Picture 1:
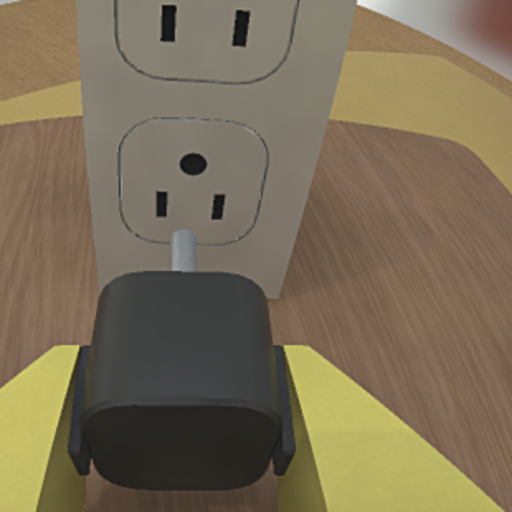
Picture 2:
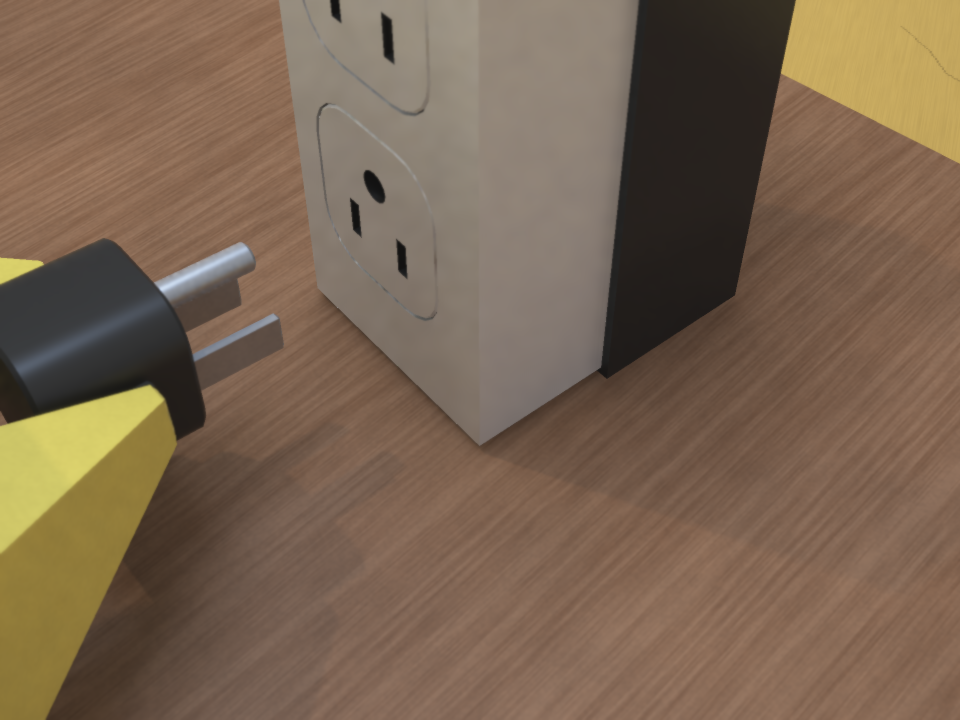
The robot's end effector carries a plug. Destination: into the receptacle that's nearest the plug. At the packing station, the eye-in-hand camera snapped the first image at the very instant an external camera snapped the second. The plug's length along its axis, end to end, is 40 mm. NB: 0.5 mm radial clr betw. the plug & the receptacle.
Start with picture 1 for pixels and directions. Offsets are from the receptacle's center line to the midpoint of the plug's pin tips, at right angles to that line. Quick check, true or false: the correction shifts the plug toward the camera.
True
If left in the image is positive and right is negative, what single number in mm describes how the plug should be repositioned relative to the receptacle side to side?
-1.8 mm
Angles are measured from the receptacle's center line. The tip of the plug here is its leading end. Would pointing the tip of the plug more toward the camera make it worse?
No
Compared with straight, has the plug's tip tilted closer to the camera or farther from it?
Farther from the camera.
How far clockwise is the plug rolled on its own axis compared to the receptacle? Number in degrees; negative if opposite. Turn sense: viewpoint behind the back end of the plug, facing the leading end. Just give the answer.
-3
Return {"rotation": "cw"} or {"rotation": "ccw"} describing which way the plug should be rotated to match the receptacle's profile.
{"rotation": "cw"}
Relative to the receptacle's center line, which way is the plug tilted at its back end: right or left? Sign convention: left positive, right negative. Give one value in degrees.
1
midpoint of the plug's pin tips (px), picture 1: (183, 262)
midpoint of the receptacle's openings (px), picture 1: (191, 187)
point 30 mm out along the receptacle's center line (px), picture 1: (193, 280)
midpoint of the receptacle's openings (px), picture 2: (376, 214)
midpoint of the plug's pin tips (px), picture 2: (254, 283)
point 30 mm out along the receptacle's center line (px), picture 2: (215, 300)
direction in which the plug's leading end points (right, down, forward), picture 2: [0.78, -0.45, 0.43]
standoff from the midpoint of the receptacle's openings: 22.4 mm
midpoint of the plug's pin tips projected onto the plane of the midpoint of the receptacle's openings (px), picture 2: (371, 221)
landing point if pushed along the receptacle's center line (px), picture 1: (183, 196)
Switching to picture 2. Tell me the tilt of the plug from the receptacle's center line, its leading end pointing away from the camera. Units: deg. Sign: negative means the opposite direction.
1
